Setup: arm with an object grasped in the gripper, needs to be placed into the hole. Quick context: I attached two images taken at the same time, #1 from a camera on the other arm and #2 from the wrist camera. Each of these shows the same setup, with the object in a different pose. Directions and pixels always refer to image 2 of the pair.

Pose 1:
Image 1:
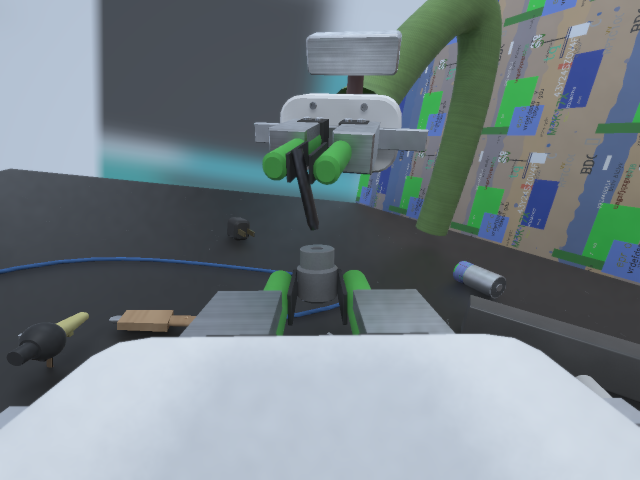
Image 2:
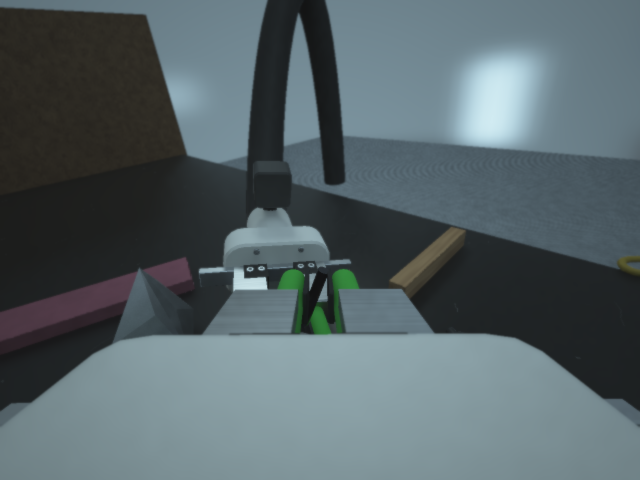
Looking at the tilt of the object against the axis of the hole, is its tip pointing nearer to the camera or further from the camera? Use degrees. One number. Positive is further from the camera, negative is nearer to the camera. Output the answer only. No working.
0
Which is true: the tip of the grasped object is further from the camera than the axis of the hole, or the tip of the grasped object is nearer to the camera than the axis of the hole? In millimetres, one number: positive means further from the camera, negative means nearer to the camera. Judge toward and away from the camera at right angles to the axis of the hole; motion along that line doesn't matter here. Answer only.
3.4
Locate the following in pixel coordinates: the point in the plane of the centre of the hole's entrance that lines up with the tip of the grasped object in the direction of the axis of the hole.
(301, 338)

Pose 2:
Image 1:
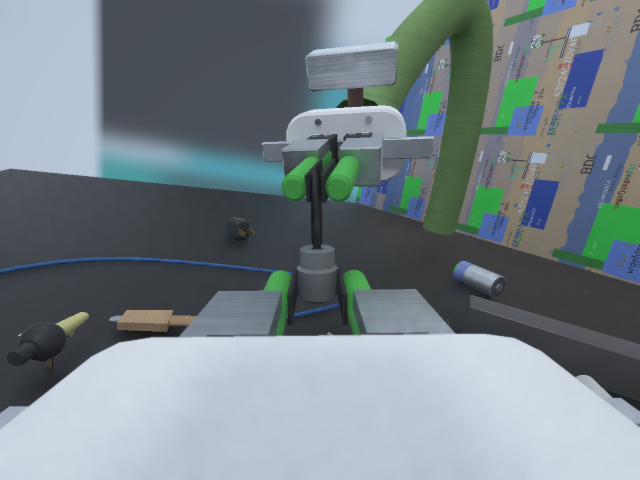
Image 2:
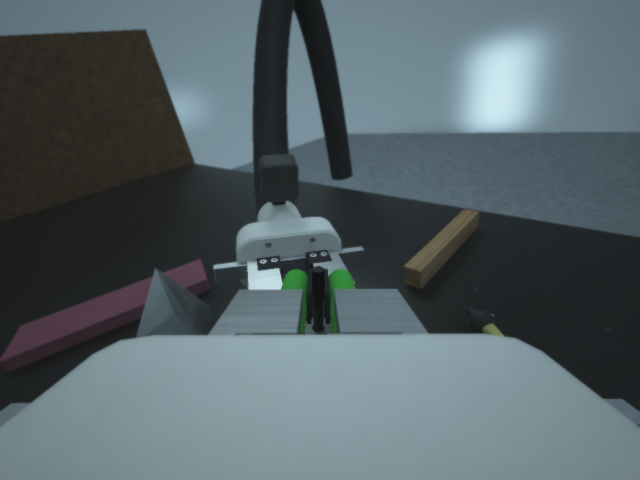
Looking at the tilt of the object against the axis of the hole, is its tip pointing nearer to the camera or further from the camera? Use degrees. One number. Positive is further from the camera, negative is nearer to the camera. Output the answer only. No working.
0
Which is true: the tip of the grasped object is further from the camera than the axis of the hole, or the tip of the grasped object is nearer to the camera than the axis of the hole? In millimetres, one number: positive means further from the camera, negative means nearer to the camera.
0.0
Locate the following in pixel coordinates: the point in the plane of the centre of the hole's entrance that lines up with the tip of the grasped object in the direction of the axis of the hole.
(318, 327)

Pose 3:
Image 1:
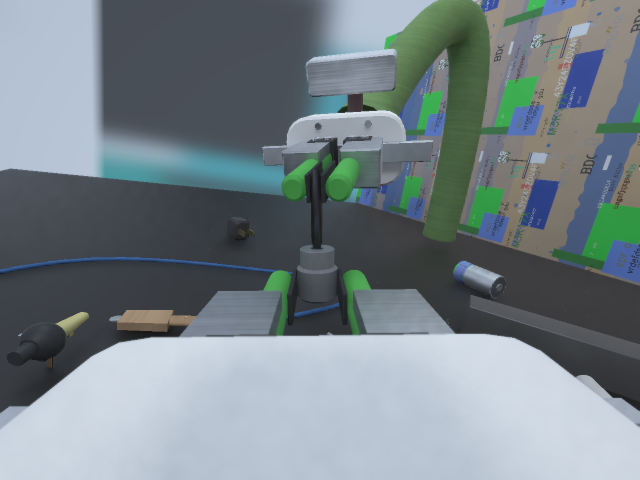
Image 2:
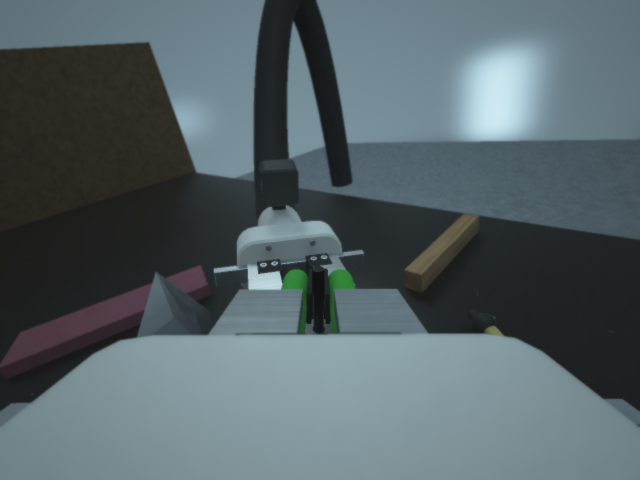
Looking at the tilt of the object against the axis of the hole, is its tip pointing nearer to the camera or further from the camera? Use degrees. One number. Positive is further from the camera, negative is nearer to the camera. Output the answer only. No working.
0
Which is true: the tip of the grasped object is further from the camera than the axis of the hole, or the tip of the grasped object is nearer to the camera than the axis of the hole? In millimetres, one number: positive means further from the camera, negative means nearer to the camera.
0.0
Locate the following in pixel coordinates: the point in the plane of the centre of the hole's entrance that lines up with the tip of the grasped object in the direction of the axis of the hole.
(318, 328)

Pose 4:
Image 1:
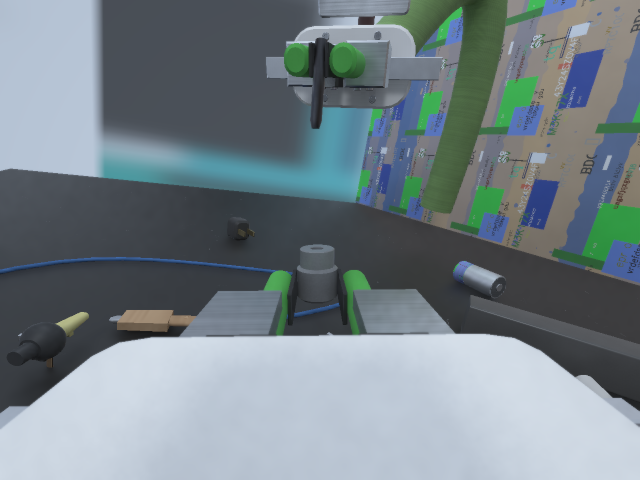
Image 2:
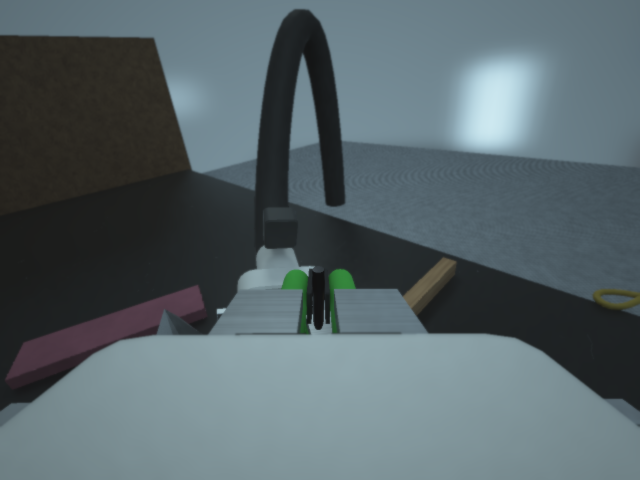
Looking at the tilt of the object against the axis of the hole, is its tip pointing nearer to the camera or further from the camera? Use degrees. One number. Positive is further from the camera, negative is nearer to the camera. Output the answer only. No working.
1
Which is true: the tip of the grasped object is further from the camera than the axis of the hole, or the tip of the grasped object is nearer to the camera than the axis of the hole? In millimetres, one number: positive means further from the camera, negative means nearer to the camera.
-5.4
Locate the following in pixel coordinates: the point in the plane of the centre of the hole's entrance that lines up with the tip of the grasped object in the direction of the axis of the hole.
(311, 395)

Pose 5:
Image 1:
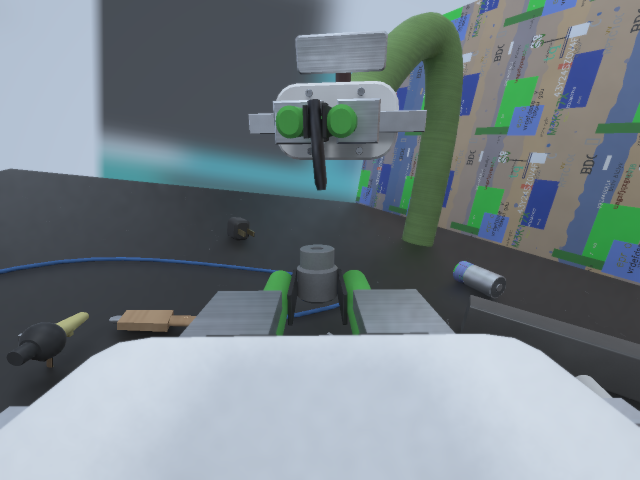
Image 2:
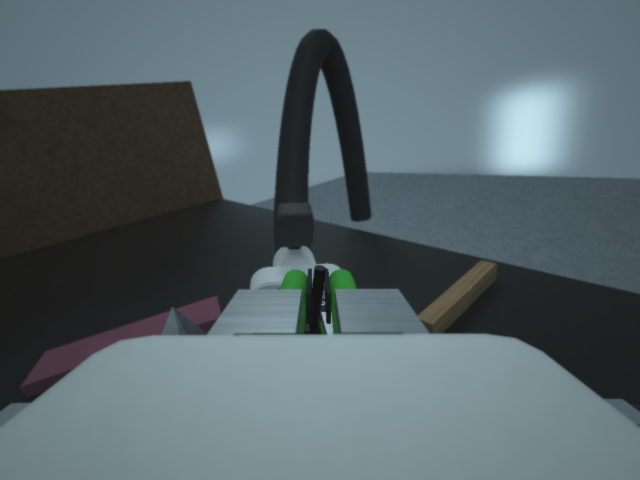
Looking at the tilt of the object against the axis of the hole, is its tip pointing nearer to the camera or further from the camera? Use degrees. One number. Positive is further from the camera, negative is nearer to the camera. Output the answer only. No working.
0
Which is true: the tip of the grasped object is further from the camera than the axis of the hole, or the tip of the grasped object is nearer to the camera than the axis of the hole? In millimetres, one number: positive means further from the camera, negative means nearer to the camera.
7.2
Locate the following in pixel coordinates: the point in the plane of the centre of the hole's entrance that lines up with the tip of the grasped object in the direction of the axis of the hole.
(312, 372)

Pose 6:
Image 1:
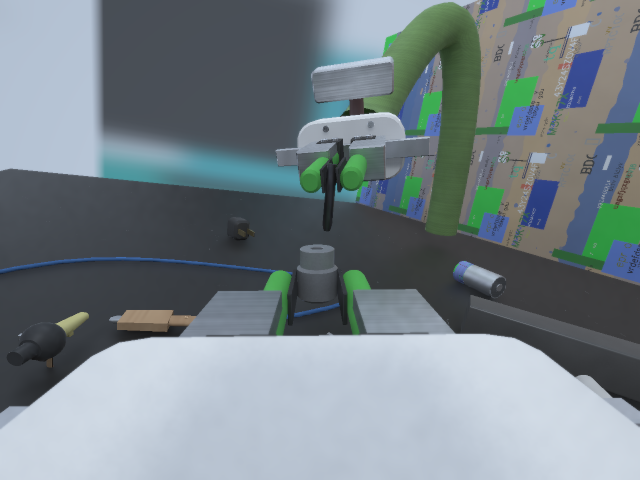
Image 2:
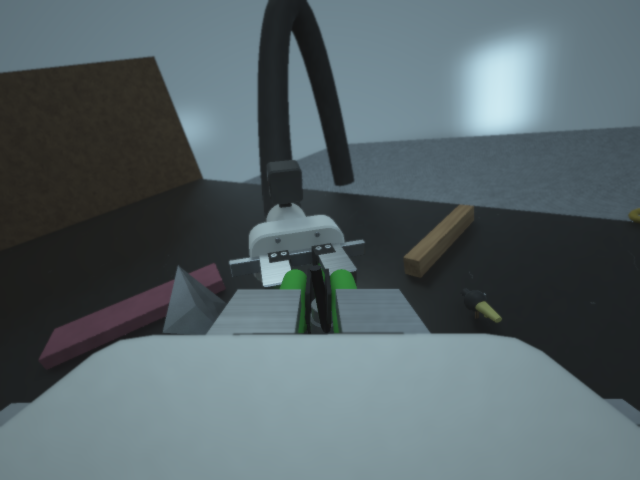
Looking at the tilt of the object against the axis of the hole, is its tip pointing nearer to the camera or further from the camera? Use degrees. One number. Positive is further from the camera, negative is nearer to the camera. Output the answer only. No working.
-4
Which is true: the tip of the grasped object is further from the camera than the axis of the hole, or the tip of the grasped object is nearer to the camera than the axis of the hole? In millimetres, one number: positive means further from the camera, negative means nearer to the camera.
-26.1
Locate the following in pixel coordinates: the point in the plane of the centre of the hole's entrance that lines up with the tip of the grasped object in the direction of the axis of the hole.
(327, 336)
